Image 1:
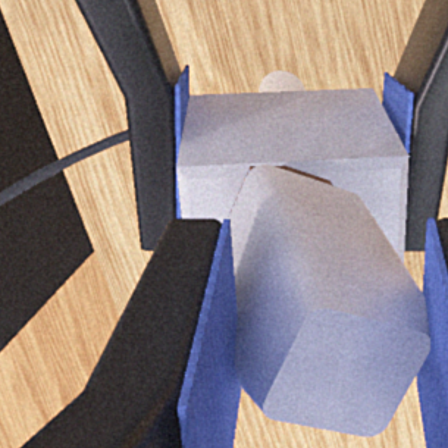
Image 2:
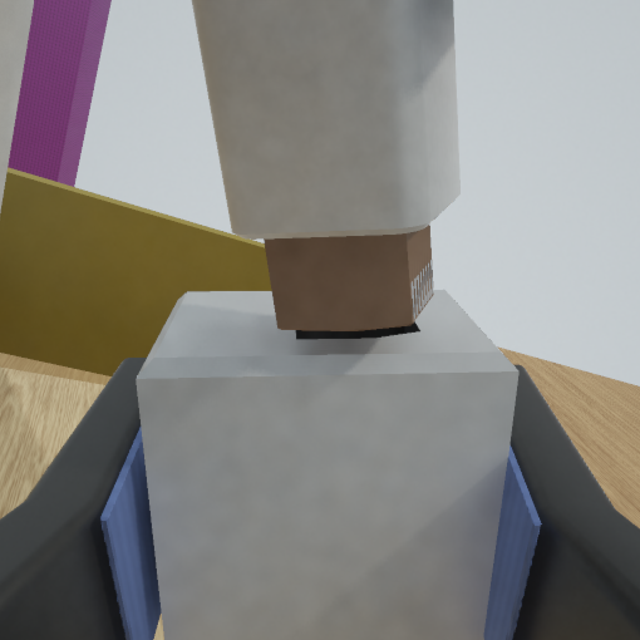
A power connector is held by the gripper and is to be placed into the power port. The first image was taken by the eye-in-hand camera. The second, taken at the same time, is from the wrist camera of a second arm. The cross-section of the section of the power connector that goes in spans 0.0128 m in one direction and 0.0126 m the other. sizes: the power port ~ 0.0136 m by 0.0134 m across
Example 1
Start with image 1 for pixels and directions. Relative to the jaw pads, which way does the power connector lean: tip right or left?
left
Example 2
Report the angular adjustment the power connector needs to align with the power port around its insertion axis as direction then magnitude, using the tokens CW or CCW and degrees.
CCW 25
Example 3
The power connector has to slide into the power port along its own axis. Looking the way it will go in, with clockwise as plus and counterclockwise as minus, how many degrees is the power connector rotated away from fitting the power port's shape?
+25°
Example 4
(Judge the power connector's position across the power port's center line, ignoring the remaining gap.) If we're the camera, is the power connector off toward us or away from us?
toward us
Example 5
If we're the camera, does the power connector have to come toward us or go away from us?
away from us
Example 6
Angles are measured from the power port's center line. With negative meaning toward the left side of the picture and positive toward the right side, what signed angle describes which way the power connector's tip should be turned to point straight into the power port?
+7°
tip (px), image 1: (277, 202)
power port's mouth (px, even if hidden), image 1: (276, 237)
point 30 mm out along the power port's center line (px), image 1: (288, 350)
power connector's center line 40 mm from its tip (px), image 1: (341, 359)
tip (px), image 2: (361, 310)
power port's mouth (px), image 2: (354, 319)
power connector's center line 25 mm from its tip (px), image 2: (333, 34)
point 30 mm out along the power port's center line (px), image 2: (361, 25)
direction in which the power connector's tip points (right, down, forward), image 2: [0.11, 0.92, 0.38]
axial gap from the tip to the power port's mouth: 3.6 mm
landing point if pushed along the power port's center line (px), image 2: (360, 343)
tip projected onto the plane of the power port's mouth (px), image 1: (275, 192)
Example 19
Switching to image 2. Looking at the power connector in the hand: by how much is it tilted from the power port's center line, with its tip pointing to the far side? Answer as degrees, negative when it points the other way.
+1
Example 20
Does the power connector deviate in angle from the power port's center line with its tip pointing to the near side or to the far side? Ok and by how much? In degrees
far side, 1 degree
